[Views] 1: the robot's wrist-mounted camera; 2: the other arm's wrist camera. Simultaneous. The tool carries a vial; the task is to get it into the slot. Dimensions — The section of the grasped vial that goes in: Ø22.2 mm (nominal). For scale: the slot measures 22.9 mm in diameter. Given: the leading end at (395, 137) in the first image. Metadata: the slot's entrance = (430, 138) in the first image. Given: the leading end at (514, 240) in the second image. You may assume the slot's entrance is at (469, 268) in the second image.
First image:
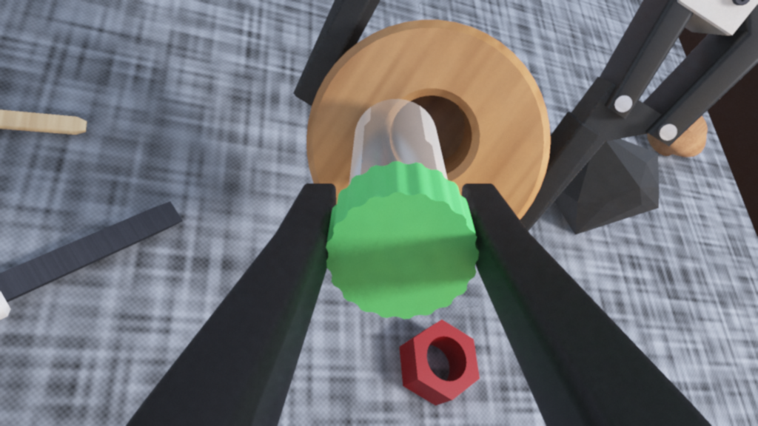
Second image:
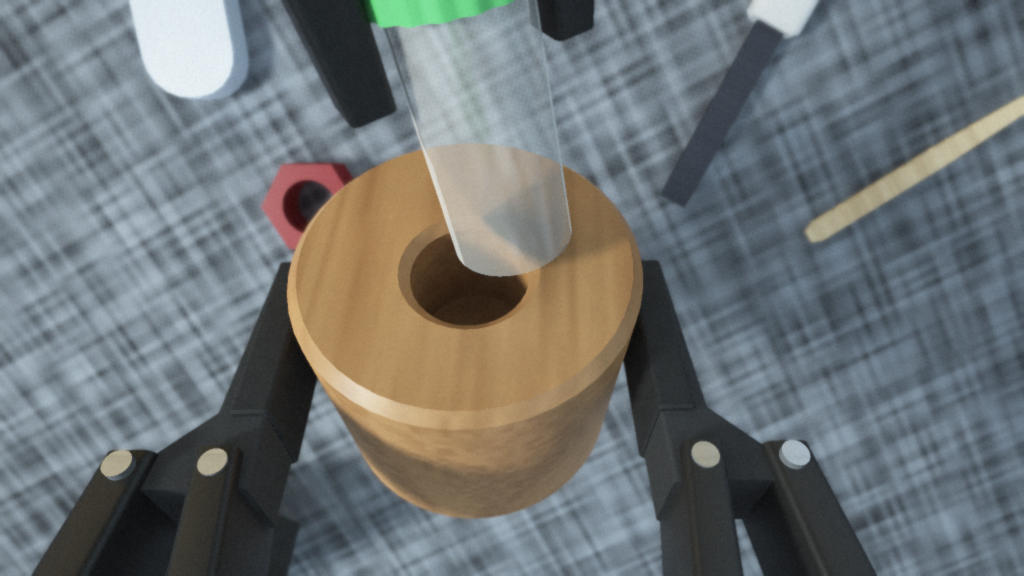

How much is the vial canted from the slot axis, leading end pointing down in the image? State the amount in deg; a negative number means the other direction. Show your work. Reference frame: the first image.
Leading end at (395, 137)
50 mm back along its center line: (400, 236)
If it were straight, that would be at (385, 170)
The difference has a component of 68.4 px down in the image
At about 5.15 px/mm, that's 68.4 / 5.15 = 13.3 mm
Its tail end leans asin(13.3 / 50) = 15° that way, so its leading end points up in the image
Answer: -15
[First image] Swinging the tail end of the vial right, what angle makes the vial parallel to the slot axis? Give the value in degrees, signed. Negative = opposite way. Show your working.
Leading end at (395, 137)
50 mm back along its center line: (400, 236)
If it were straight, that would be at (385, 170)
The difference has a component of 15.5 px right
At about 5.3 px/mm, that's 15.5 / 5.3 = 2.9 mm
Its tail end leans asin(2.9 / 50) = 3° that way, so its leading end points left
Answer: -3
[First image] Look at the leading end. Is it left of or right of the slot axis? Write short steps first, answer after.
Leading end at (395, 137), slot at (430, 138)
Gap along the axis ≈ 2.9 mm
Pushed straight in, it lands at (395, 135)
Its miss has a component of 34.8 px left
Scale that way ≈ 3.62 px/mm
Offset = 34.8 / 3.62 = 9.6 mm
Answer: left
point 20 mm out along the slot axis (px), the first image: (432, 148)
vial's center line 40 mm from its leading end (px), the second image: (463, 27)
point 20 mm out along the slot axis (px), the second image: (462, 193)
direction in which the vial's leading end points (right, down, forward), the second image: [0.18, 0.71, 0.68]
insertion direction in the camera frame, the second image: [-0.01, 0.58, 0.82]
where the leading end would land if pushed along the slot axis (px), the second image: (514, 249)
